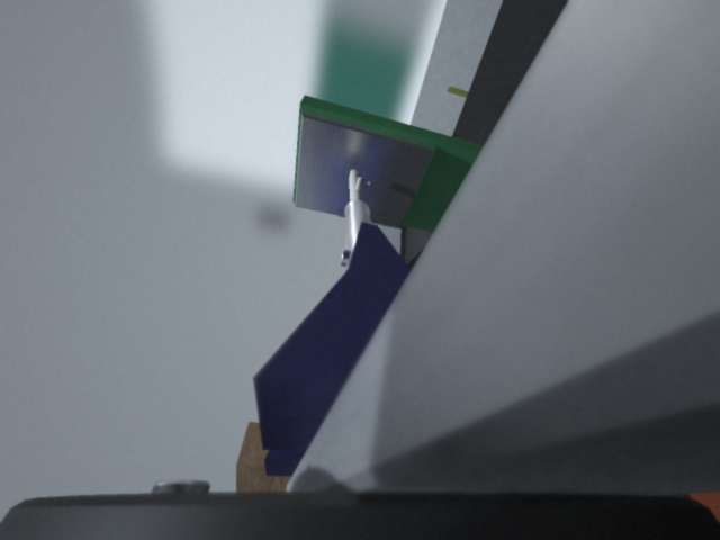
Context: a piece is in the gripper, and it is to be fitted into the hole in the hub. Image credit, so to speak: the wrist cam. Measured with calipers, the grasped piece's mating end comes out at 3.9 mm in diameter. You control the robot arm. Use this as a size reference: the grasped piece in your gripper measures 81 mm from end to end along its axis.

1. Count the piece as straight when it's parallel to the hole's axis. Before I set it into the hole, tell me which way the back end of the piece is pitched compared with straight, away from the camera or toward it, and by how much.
Toward the camera by 4°
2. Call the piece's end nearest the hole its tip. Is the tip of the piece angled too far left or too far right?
Too far left
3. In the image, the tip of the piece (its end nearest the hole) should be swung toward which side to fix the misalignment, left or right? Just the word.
right
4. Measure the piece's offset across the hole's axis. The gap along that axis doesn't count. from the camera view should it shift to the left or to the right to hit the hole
to the right
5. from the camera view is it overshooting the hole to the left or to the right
to the left
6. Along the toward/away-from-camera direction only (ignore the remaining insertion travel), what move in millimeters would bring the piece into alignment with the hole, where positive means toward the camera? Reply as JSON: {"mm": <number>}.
{"mm": -8}
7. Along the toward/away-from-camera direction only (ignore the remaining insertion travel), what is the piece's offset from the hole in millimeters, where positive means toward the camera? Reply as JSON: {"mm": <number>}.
{"mm": 8}
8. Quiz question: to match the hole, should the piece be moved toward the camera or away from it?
Away from it
